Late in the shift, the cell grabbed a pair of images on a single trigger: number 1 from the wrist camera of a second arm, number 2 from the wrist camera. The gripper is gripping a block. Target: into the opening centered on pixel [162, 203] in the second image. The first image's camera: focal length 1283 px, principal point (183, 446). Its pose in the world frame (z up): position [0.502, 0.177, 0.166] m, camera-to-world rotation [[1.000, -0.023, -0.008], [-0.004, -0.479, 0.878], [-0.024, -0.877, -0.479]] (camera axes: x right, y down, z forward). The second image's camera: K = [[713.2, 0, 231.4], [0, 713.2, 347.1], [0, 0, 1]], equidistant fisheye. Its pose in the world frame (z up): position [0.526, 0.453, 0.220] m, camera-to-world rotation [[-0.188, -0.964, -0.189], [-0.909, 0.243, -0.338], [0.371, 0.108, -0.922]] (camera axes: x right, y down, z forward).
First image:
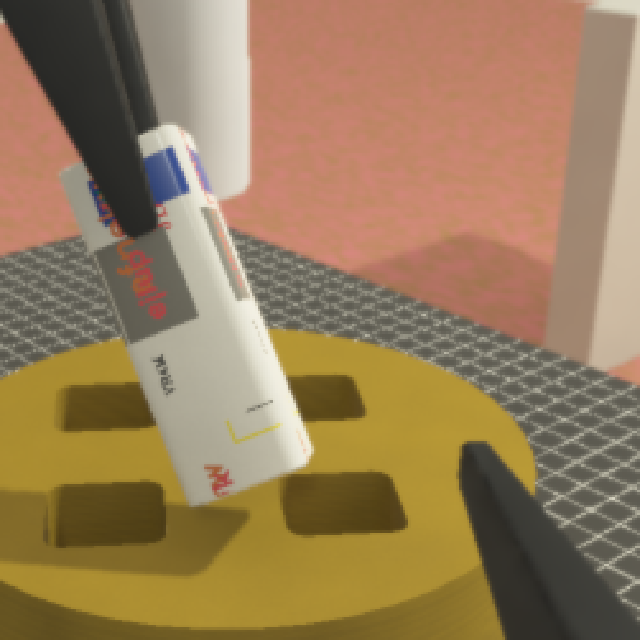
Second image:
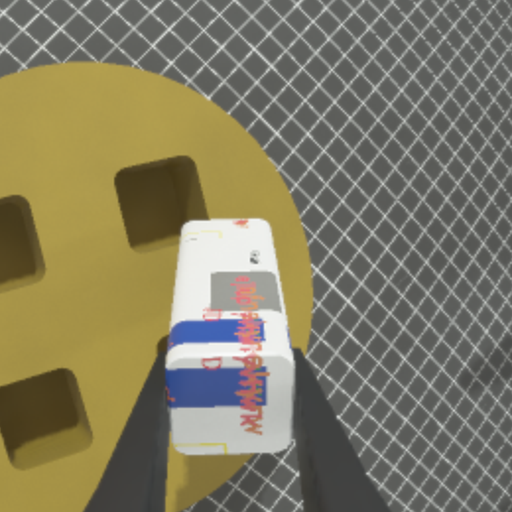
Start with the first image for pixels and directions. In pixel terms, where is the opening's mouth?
(340, 502)

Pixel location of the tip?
(253, 479)

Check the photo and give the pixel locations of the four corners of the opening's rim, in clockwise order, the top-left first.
(274, 475), (388, 470), (412, 531), (288, 537)

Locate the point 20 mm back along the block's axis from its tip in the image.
(214, 380)

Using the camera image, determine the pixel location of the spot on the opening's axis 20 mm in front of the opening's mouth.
(344, 413)

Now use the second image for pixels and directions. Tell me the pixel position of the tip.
(226, 259)

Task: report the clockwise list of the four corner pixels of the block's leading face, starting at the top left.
(182, 222), (269, 219), (268, 296), (186, 298)

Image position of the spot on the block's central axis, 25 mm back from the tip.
(228, 304)

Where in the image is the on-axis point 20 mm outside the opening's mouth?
(185, 196)

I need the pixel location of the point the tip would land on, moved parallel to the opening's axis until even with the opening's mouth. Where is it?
(211, 260)

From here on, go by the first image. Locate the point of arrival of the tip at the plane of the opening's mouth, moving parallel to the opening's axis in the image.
(253, 532)

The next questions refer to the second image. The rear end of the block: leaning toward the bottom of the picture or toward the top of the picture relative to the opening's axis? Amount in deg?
22° down

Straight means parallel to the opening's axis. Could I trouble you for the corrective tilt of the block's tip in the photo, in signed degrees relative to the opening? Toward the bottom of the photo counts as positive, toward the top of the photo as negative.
+22°

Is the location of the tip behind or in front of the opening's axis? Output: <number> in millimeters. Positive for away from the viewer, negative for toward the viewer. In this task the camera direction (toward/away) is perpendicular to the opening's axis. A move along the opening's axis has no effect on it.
11.7

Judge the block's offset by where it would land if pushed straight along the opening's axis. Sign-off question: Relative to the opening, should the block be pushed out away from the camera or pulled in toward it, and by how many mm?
In toward the camera, 11.7 mm

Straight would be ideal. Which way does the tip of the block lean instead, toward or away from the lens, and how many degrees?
Away from the lens, 24°

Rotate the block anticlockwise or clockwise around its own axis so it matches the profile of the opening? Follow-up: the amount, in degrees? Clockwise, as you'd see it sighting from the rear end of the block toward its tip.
8° anticlockwise

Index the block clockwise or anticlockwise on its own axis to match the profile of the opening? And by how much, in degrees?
8° anticlockwise

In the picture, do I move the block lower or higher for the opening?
Move it higher in the picture.

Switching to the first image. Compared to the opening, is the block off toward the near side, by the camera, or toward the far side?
Toward the near side, 12.2 mm.

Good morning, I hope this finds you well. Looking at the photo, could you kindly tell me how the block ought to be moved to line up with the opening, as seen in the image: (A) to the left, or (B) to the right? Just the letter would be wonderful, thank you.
B
